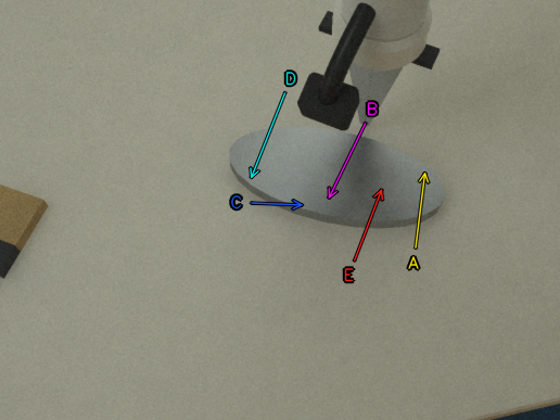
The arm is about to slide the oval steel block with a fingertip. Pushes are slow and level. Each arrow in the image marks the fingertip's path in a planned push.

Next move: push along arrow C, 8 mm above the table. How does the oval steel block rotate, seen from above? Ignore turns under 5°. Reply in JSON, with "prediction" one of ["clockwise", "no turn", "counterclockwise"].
{"prediction": "no turn"}
